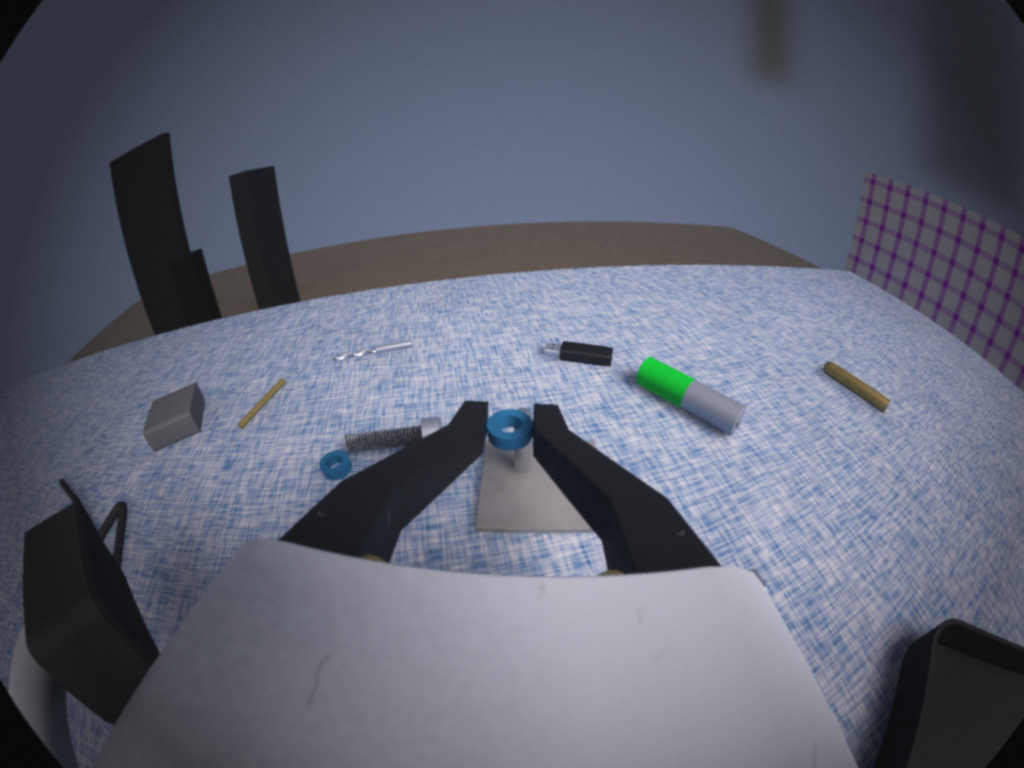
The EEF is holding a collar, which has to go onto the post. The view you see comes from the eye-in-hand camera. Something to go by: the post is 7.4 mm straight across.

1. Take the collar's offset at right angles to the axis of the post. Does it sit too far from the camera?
No.
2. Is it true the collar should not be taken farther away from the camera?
No
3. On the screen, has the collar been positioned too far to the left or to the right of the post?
It has been positioned too far to the left.
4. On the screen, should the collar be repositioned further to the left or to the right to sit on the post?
It should be repositioned further to the right.
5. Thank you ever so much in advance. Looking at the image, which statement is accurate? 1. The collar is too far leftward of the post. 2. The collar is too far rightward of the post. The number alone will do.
1
